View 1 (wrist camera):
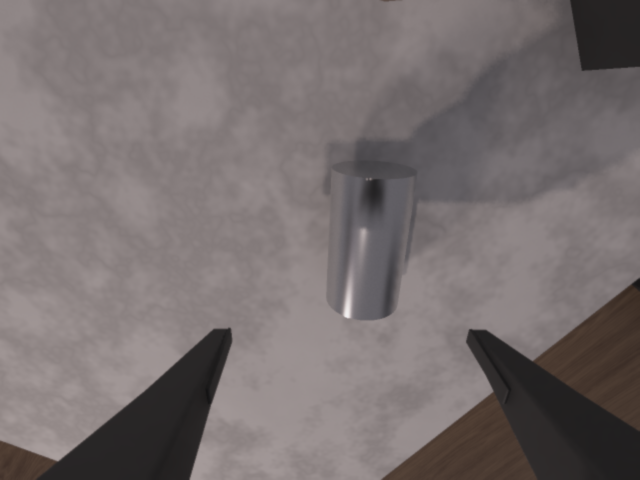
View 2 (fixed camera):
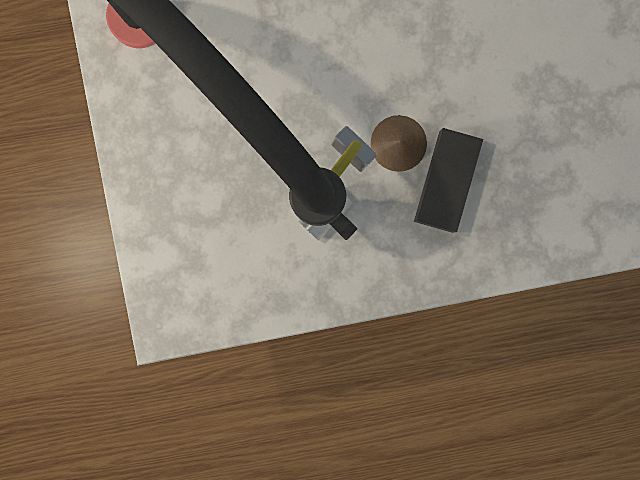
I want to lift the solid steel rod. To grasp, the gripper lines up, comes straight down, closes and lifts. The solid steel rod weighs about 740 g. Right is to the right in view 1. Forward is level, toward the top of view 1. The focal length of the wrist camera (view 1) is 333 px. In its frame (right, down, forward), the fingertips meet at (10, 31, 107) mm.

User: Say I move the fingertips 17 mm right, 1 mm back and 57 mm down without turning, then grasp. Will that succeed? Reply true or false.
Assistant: false
